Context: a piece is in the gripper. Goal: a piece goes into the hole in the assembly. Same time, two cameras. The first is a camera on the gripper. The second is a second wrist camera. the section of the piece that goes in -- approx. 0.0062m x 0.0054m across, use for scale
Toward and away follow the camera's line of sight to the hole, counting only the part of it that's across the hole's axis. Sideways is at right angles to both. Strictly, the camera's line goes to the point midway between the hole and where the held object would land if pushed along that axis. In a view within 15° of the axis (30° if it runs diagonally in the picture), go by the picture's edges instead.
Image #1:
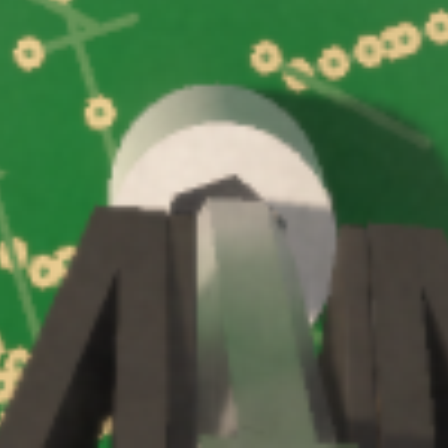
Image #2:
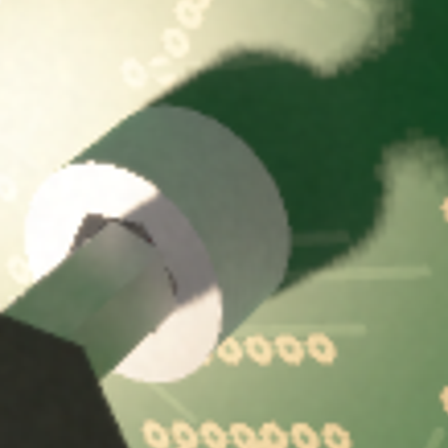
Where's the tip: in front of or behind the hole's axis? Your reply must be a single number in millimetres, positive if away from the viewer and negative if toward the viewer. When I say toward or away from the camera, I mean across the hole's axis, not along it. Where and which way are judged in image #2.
-1
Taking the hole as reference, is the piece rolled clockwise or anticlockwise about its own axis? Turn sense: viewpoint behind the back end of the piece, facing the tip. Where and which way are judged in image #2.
Clockwise
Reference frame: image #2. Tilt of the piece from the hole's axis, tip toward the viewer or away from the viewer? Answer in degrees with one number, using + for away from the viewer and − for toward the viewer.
0
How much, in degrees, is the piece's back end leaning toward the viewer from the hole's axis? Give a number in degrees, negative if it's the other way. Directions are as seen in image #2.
0
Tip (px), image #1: (235, 251)
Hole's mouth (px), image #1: (223, 243)
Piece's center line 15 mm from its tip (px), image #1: (250, 353)
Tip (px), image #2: (130, 273)
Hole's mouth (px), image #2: (120, 272)
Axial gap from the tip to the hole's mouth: 0 mm
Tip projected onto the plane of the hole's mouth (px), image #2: (131, 272)
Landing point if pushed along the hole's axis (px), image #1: (235, 250)
